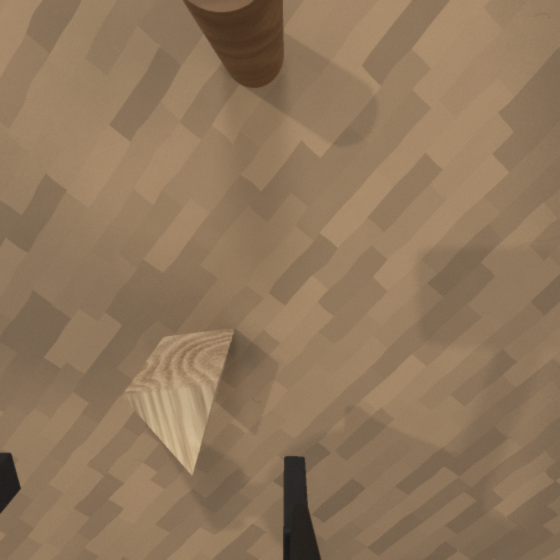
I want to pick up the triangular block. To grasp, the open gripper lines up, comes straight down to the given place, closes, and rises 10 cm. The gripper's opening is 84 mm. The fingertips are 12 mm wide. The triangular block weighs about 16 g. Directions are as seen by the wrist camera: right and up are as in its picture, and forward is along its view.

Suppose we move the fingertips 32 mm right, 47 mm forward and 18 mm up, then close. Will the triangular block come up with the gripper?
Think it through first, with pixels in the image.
Open fingertips: (166, 375) and (356, 377)
Their height above the table: 9 mm
Way in: clear.
The fingers overlap it by 36 mm from their tips.
Width at the pads: 19 mm
Once gripped, the pads press on it about 25° from head-on.
Weight: about 16 g
Center of mass: (192, 383), 5 mm horizontally from the middle of where it's gripped
The pads can hold that.
Answer: Yes

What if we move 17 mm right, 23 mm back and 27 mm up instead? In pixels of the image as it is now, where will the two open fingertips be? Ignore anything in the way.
(16, 410) and (352, 414)

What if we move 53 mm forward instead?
(100, 410) and (282, 412)

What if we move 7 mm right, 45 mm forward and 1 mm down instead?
(107, 419) and (299, 421)

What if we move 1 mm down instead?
(17, 472) and (283, 476)
